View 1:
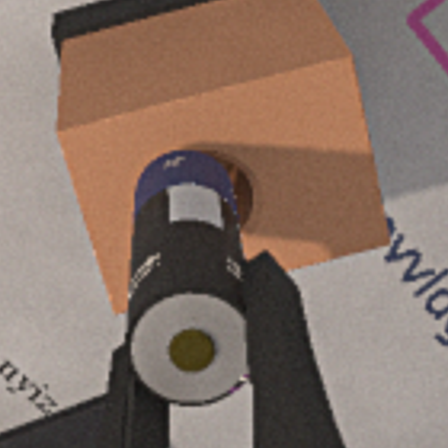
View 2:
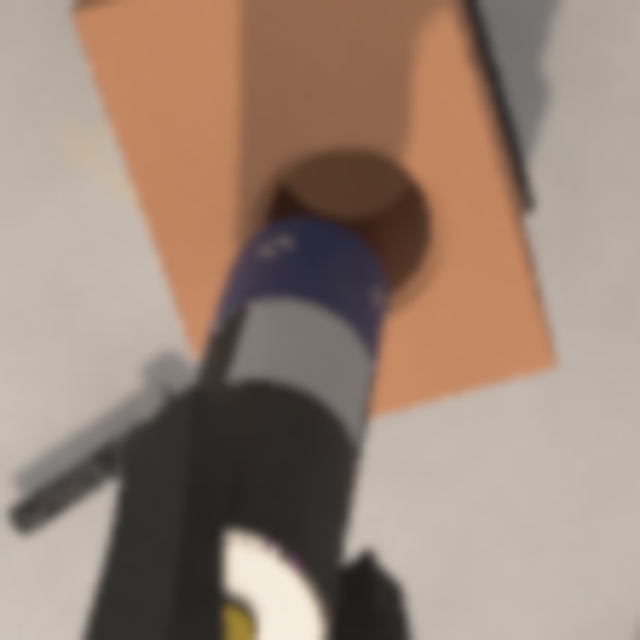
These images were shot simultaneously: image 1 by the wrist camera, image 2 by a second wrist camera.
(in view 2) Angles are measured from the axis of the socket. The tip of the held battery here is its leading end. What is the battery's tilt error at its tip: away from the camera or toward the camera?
The tip is off by 3° toward the camera.
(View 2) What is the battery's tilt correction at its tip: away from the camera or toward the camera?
The tip needs 3° away from the camera.
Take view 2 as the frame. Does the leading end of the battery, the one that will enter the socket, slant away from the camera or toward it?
toward
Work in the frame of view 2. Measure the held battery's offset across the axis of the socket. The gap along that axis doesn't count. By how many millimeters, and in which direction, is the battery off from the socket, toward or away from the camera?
4.7 mm away from the camera
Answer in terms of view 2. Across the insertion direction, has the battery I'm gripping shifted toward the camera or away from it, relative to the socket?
It has shifted away from the camera.
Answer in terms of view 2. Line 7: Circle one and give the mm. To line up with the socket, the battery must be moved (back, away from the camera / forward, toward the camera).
Forward, toward the camera, 4.7 mm
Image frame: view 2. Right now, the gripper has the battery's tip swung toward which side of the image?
Right
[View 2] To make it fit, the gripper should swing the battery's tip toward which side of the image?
Left
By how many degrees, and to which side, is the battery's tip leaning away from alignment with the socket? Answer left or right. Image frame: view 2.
5 degrees, right
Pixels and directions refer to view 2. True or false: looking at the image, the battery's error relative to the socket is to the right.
False
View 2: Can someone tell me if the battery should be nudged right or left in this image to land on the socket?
It should be nudged right.
